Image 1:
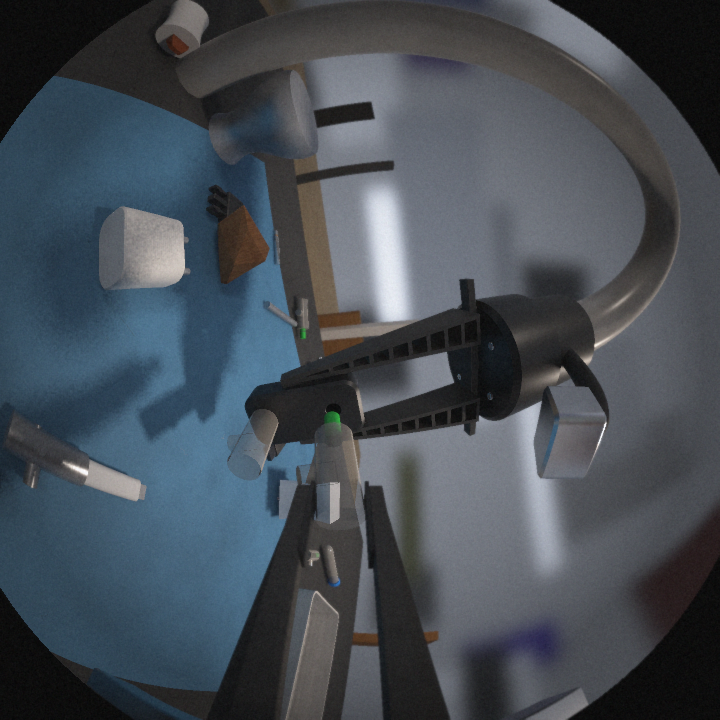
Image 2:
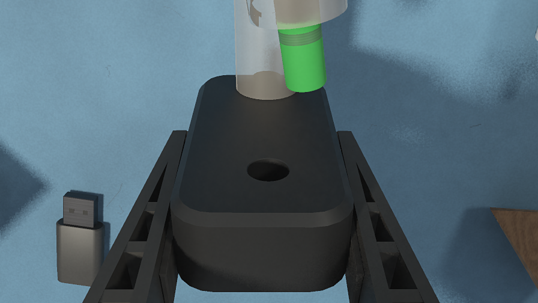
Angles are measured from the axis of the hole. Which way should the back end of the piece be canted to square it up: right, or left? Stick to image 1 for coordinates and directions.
It should be canted left.
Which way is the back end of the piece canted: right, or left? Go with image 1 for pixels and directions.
It's canted right.
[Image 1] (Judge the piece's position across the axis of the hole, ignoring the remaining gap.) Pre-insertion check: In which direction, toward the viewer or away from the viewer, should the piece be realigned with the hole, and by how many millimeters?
Away from the viewer, 6 mm
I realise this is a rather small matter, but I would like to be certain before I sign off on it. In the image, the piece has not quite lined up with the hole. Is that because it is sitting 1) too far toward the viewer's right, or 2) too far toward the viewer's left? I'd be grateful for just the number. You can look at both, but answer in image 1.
2
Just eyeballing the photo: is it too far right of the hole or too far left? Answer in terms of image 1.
It's too far left.
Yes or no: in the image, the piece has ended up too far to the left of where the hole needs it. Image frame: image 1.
Yes
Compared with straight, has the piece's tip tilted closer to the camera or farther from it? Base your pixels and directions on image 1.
Closer to the camera.
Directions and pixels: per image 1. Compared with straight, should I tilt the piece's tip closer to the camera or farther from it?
Farther from the camera.
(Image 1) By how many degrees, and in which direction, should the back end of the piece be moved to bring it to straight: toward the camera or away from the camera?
8°, toward the camera
